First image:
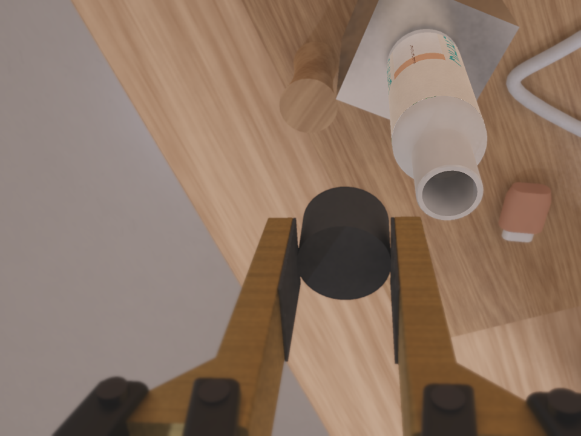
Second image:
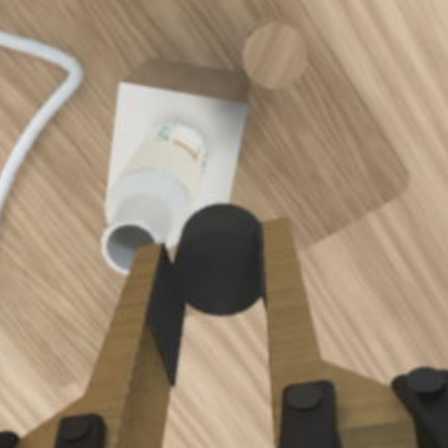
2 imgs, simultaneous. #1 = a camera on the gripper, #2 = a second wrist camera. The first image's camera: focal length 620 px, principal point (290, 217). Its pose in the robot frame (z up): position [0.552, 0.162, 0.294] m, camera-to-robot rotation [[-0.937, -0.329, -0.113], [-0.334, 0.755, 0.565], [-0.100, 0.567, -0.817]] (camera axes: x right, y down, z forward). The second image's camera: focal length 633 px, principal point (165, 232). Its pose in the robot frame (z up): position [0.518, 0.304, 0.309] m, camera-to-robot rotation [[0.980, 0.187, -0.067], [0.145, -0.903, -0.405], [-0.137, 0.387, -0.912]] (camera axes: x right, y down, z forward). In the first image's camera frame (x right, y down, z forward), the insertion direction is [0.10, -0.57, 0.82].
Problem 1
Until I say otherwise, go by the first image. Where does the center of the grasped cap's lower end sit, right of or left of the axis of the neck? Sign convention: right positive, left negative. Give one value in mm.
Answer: -25.7

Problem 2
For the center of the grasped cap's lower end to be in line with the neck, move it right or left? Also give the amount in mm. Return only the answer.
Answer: right, 25.7 mm

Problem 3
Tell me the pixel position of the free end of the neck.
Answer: (449, 193)

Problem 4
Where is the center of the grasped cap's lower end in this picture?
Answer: (345, 222)

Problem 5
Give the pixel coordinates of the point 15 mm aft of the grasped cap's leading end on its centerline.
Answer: (343, 260)

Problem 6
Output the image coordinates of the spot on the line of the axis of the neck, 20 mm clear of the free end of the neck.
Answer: (459, 241)

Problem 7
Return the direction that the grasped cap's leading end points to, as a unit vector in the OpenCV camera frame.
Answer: [0.10, -0.56, 0.82]

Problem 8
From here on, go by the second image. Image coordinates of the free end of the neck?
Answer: (131, 248)

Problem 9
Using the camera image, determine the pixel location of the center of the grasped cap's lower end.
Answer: (223, 243)

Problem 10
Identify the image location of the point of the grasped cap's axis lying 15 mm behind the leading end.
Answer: (219, 271)

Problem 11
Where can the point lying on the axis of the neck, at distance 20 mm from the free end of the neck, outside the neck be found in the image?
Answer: (115, 283)

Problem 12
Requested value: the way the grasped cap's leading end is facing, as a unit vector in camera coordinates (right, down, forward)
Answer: [0.14, -0.39, 0.91]

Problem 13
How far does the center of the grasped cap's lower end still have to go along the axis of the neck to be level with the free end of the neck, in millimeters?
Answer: 11.0 mm

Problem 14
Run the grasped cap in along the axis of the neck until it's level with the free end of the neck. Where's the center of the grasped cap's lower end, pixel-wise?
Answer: (225, 226)

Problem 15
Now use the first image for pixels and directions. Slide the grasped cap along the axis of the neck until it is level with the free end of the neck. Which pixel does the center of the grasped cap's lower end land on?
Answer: (346, 197)
